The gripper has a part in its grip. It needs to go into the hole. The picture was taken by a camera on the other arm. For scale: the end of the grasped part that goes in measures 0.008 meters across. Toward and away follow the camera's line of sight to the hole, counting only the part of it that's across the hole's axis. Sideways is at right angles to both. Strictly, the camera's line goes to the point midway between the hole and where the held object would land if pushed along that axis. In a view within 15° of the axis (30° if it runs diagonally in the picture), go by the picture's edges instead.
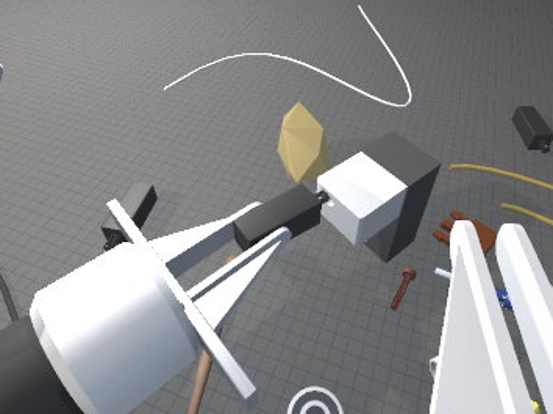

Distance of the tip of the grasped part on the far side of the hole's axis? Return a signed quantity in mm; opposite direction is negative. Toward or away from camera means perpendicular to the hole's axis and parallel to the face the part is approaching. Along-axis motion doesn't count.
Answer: -3.7
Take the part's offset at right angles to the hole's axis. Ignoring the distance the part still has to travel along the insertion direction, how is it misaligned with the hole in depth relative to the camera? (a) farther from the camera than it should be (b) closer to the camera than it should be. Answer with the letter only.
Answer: b
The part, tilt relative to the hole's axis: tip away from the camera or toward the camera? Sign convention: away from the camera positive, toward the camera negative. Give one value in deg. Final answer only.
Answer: -1
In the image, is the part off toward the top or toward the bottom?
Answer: Top
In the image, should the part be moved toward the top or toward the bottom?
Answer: Bottom
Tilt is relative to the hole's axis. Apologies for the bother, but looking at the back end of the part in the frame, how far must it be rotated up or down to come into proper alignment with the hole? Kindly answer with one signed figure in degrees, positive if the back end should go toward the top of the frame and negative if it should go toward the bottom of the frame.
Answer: -3°
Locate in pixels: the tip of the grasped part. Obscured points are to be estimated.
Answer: (325, 195)
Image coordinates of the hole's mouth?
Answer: (328, 200)
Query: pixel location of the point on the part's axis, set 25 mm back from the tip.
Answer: (292, 213)
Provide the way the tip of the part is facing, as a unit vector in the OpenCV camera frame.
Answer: [0.80, -0.38, 0.47]
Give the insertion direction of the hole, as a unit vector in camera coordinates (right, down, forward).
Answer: [0.77, -0.42, 0.48]
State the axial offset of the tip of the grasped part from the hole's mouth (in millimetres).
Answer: 1.9 mm
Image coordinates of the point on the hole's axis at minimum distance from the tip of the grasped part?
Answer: (326, 201)
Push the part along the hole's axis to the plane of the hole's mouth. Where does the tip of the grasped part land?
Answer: (327, 194)
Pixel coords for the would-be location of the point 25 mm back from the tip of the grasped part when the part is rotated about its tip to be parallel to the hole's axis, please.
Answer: (293, 215)
